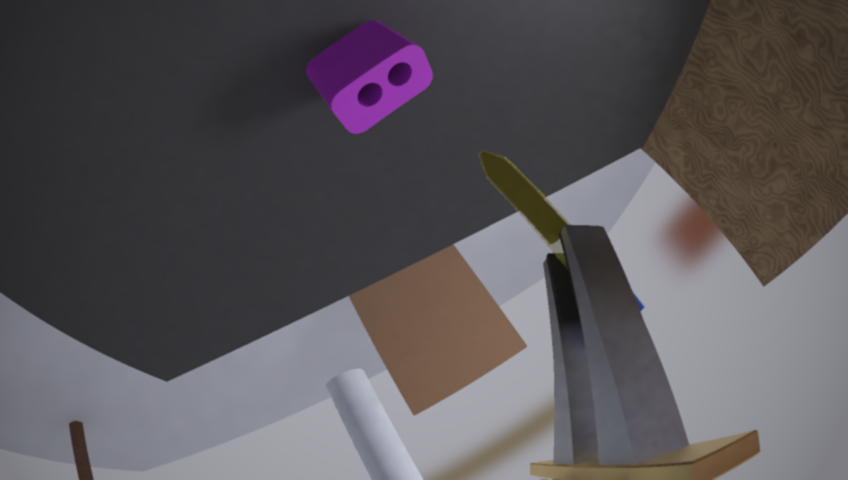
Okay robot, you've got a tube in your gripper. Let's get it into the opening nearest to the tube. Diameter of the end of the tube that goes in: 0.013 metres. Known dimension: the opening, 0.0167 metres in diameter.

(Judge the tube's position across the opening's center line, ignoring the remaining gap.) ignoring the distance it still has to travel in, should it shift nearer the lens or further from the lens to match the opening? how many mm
nearer the lens, 4 mm

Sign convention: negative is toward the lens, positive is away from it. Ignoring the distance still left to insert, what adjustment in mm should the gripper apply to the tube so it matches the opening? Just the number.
-4

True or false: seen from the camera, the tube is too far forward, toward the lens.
False

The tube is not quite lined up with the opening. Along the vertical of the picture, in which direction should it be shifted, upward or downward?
Upward

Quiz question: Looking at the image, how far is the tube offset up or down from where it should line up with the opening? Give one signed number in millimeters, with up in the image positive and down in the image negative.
-2 mm

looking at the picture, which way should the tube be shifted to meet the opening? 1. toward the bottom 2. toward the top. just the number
2
